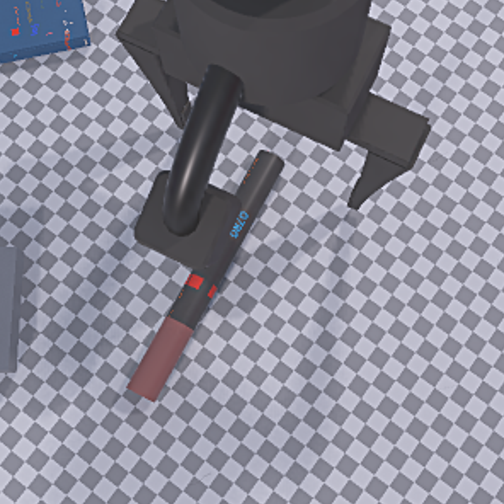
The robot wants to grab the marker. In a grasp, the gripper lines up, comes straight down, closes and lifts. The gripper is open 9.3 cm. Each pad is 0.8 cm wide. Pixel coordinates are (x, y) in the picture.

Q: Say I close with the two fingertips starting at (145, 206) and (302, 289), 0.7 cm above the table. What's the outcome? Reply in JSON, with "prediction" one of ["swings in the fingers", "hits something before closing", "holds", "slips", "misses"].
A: {"prediction": "holds"}
